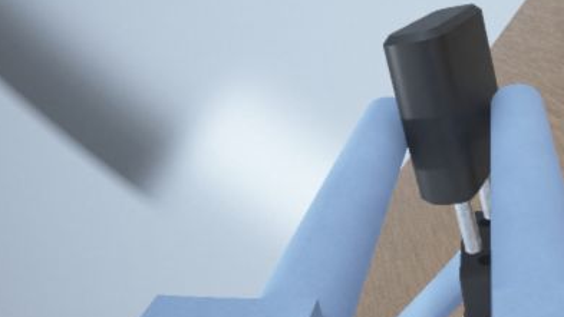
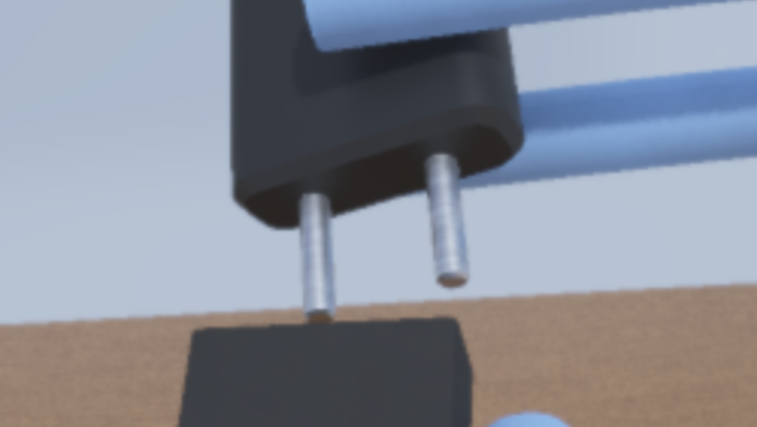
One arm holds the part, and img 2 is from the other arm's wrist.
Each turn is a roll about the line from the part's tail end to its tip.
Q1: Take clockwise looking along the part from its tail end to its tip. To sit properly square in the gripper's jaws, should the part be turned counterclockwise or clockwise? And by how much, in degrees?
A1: counterclockwise, 14 degrees
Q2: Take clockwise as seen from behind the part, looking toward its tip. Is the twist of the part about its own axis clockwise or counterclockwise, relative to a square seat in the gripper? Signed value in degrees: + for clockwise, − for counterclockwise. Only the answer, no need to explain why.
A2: 14
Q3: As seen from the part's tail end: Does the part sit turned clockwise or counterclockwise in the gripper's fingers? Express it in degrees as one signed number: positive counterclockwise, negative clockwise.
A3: -14
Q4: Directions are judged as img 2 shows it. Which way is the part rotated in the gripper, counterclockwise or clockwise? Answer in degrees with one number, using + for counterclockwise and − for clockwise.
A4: 14
